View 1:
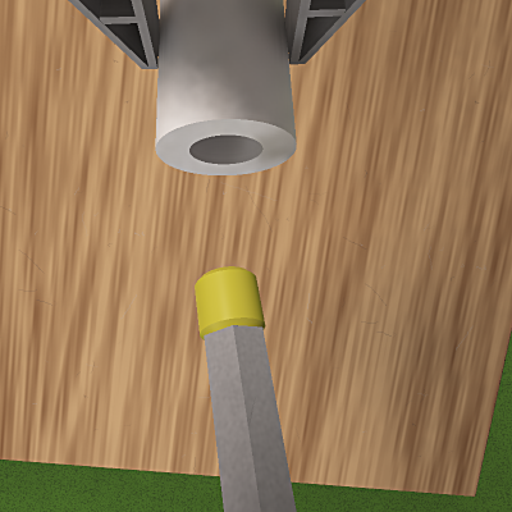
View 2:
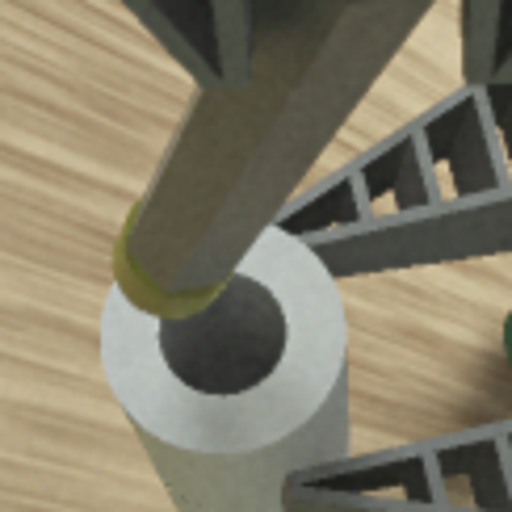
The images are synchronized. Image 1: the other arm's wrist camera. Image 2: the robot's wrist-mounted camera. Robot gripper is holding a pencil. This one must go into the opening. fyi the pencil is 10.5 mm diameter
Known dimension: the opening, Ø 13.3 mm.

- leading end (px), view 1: [224, 278]
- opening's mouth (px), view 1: [226, 150]
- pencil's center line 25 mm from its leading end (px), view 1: [249, 446]
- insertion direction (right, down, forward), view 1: [-0.02, -0.89, 0.45]
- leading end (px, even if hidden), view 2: [167, 265]
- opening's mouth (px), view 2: [222, 333]
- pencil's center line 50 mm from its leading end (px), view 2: [282, 75]
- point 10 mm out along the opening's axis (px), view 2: [214, 304]
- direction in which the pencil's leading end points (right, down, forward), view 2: [-0.23, 0.23, 0.95]
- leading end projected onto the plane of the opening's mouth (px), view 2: [189, 332]
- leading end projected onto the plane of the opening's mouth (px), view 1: [221, 157]
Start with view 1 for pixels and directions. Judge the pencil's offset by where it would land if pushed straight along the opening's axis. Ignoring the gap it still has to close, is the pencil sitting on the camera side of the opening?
No
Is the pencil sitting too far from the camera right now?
Yes
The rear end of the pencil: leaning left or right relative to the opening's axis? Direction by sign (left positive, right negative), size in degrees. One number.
-6.6
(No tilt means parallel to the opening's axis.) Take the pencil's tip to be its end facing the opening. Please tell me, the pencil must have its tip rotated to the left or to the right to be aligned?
To the right.
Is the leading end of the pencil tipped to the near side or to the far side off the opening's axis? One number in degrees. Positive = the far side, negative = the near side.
+13.6
